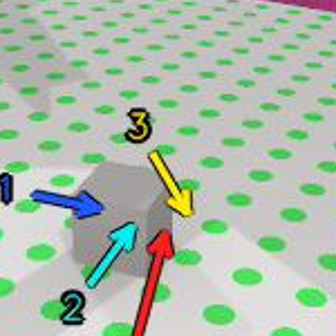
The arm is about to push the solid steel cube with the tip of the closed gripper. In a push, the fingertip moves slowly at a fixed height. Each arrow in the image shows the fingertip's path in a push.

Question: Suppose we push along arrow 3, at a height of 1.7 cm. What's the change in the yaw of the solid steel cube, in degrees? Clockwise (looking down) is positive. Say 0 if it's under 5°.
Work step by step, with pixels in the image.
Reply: The push goes from [153, 154] to [187, 212].
In the image, it goes mostly down.
The center of mass is at [123, 217]. Projected to the push's height, it's at [123, 198].
The push's line passes right of the center of mass.
Pushing down, right of the center of mass, turns it clockwise.
Answer: 36
